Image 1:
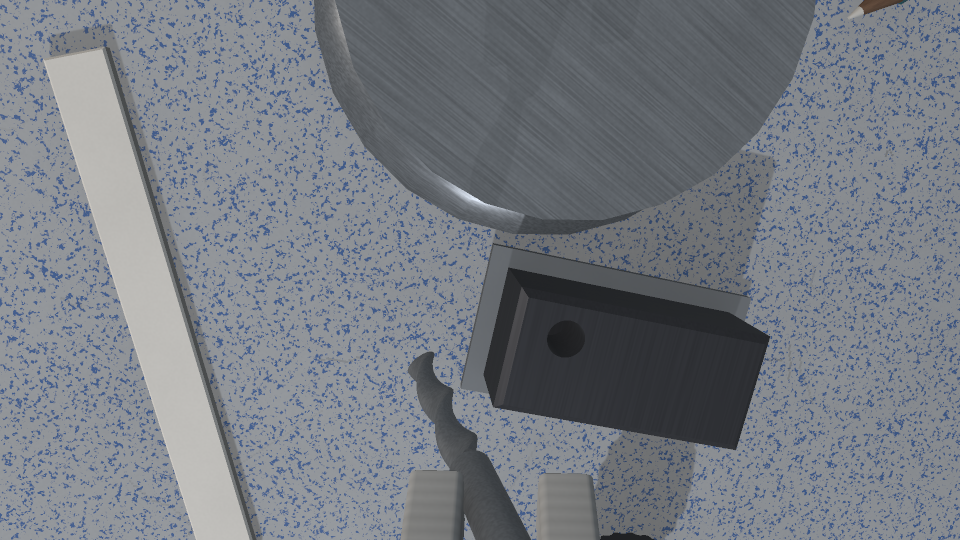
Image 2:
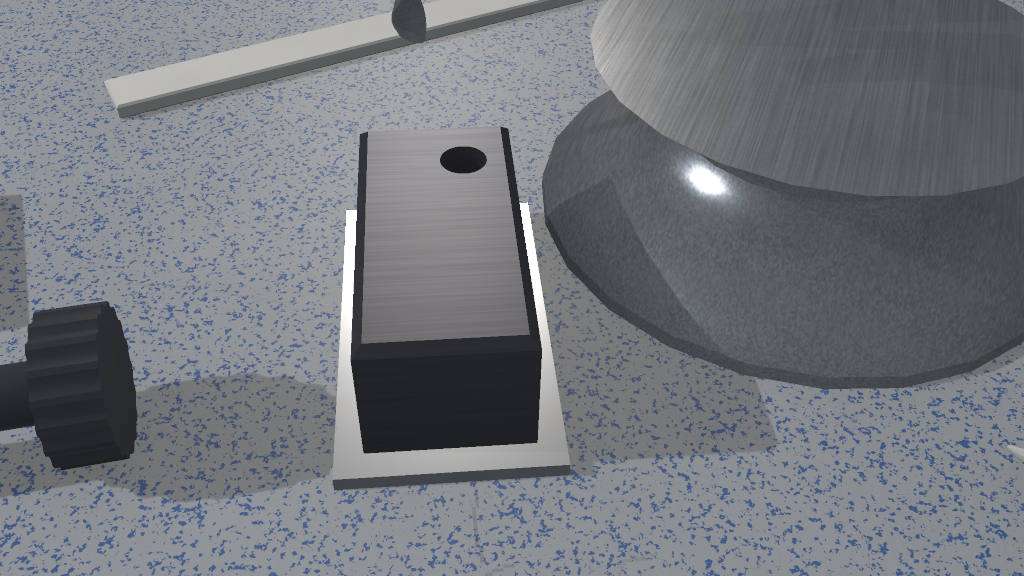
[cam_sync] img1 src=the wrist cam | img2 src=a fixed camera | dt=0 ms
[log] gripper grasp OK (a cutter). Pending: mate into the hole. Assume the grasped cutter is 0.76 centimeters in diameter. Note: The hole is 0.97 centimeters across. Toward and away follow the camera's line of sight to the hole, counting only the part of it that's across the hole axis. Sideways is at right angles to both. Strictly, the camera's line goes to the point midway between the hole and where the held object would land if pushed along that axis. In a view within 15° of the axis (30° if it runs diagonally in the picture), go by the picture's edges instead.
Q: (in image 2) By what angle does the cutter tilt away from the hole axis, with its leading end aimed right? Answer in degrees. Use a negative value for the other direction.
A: 4

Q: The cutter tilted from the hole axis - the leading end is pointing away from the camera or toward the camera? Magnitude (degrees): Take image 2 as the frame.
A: Away, 11 degrees

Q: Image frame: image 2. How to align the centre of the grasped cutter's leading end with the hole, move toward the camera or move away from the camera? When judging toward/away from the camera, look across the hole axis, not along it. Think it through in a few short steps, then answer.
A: Image 2: leading end at (411, 35), hole at (463, 159)
Image 1: leading end at (421, 362), hole at (566, 339)
Let g be the gap along the axis, d the offset away from image 2's camera, and s the offset to the right in image 2
s ≈ -10.0 mm
In image 2 it looks 27.8 mm out along the axis: 0.82 g + 0.58 d + 0.02 s = 27.8
In image 1 it looks -15.1 mm out along the axis: 0.35 g - 0.71 d - 0.61 s = -15.1
Solving: g = 9.7 mm, d = 34.6 mm
Final answer: Toward

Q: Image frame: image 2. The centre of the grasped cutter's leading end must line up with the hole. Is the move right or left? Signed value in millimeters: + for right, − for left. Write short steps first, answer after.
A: Leading end at (411, 35), hole at (463, 159)
Gap along the axis ≈ 9.6 mm
Pushed straight in, it lands at (413, 73)
Its miss has a component of 46.0 px left
Scale that way ≈ 4.59 px/mm
Offset = 46.0 / 4.59 = 10.0 mm
Final answer: 10.0

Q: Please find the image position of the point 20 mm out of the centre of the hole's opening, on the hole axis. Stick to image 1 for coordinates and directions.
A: (585, 365)

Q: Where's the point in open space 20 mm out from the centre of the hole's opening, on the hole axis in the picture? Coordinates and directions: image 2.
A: (461, 74)

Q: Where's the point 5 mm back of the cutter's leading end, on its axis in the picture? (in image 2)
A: (408, 17)

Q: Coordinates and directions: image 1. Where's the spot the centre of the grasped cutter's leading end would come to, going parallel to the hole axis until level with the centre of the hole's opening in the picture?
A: (420, 350)
